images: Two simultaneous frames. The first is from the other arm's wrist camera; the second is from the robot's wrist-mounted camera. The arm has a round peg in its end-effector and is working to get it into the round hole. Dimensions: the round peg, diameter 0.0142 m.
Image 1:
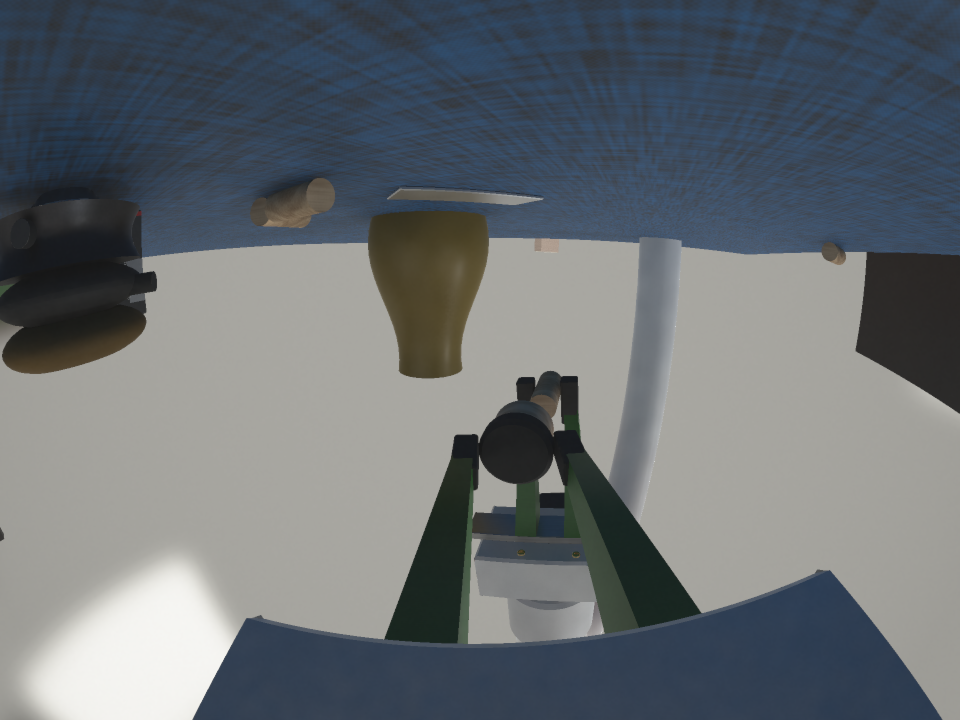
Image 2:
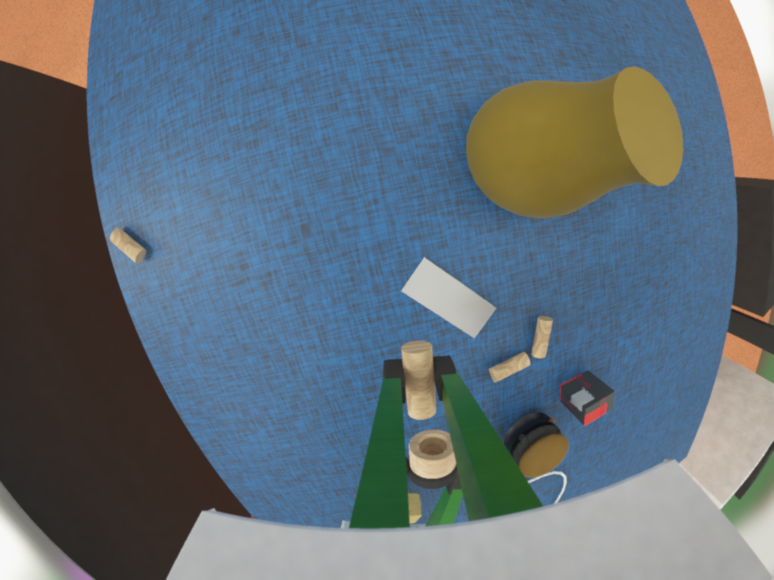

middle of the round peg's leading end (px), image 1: (542, 408)
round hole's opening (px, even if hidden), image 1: (523, 428)
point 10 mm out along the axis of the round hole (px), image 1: (526, 418)
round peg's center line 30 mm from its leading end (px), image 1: (549, 386)
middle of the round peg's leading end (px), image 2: (422, 411)
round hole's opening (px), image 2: (433, 444)
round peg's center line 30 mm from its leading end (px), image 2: (417, 359)
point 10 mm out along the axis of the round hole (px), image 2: (433, 430)
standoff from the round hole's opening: 24.5 mm
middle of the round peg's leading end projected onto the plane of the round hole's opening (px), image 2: (423, 446)
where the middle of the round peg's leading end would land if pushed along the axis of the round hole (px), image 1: (536, 429)

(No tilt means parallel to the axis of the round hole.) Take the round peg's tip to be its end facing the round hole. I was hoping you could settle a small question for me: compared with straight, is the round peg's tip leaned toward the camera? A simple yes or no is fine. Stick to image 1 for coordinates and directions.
No

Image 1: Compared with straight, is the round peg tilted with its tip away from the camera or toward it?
It's tilted with its tip away from the camera.
